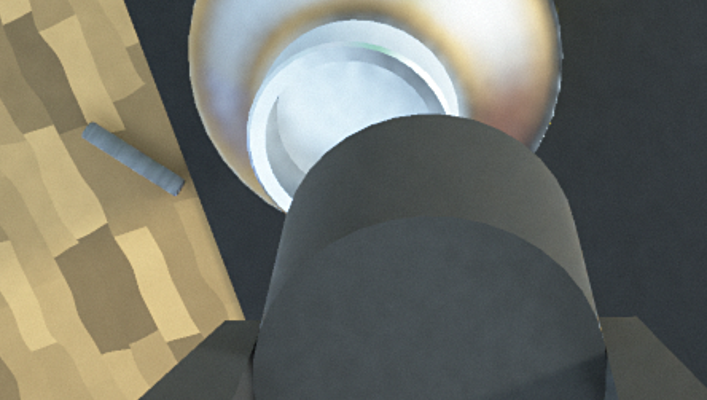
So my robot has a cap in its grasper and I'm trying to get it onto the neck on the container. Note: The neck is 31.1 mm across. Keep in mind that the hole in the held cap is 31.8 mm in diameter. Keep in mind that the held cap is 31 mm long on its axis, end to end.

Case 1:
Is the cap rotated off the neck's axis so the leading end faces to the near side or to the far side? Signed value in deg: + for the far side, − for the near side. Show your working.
If it were straight, the cap would be seen about 25° from end-on
It's seen about 25° from end-on
Its tail end leans 25 - 25 = 0°
Answer: 0

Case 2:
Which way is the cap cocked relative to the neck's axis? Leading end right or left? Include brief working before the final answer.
Leading end at (429, 252)
30 mm back along its center line: (430, 376)
If it were straight, that would be at (414, 376)
The difference has a component of 15.8 px right
At about 9.86 px/mm, that's 15.8 / 9.86 = 1.6 mm
Its tail end leans asin(1.6 / 30) = 3° that way, so its leading end points left
Answer: Left

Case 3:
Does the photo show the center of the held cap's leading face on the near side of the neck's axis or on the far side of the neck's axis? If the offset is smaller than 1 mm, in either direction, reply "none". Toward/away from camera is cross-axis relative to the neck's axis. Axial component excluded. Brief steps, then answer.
Leading end at (429, 252), neck at (350, 143)
Gap along the axis ≈ 39.1 mm
Pushed straight on, it lands at (443, 140)
Its miss has a component of 22.2 px to the near side
Scale that way ≈ 6.35 px/mm
Offset = 22.2 / 6.35 = 3.5 mm
Answer: Near side

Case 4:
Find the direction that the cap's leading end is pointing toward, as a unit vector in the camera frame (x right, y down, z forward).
[-0.04, -0.34, 0.94]

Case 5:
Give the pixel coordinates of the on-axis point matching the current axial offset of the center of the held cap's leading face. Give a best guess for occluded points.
(317, 255)
